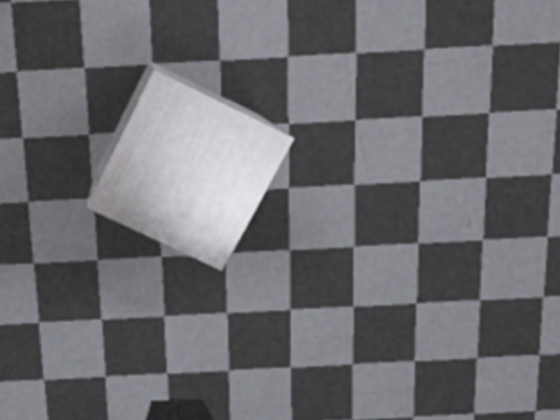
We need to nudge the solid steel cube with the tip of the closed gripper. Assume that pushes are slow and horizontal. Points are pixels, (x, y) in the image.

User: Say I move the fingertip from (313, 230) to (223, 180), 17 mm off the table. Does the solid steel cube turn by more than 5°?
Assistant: No
